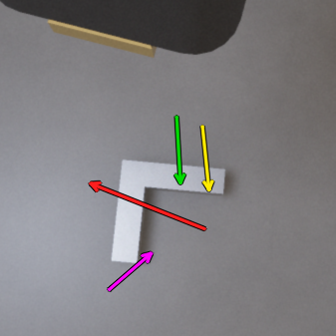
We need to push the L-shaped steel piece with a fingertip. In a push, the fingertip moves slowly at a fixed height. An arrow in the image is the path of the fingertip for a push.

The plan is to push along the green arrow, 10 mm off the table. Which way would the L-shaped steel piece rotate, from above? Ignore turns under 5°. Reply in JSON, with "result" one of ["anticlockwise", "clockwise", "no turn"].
{"result": "clockwise"}
